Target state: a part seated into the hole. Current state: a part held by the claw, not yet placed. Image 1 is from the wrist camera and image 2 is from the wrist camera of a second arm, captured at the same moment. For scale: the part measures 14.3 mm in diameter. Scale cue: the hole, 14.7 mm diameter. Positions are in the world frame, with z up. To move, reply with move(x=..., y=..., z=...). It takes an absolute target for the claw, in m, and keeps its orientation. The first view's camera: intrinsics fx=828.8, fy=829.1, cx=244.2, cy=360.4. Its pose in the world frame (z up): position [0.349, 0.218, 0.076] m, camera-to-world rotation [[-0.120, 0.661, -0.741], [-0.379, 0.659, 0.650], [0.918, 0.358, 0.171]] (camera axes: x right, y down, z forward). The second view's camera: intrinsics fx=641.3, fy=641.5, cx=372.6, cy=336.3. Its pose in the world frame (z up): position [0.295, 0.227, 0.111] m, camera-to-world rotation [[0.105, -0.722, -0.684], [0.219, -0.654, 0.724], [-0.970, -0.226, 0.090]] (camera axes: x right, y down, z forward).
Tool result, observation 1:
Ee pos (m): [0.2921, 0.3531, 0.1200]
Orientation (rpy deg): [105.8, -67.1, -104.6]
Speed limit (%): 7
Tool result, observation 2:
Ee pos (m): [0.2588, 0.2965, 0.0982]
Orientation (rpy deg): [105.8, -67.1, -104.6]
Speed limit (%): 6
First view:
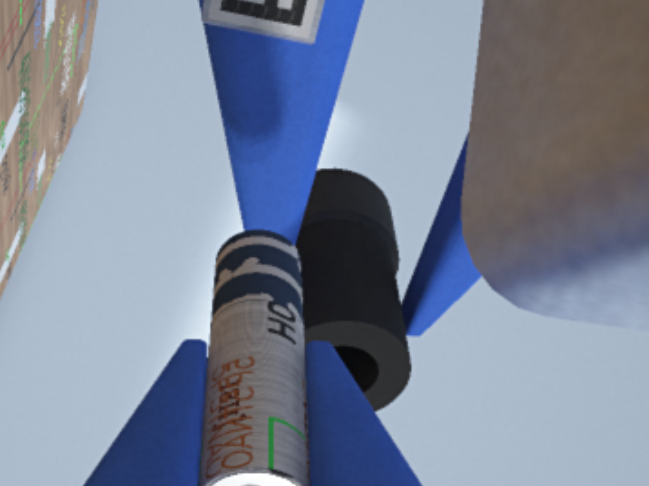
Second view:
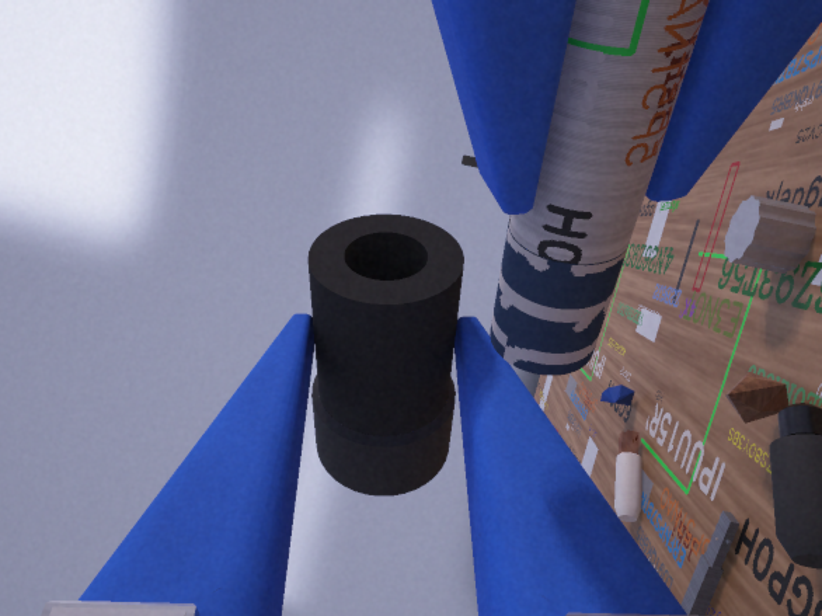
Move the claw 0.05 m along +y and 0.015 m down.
move(x=0.2588, y=0.3465, z=0.0832)

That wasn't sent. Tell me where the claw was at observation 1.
[0.2921, 0.3531, 0.1200]

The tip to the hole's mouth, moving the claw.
move(x=0.2521, y=0.3177, z=0.1242)
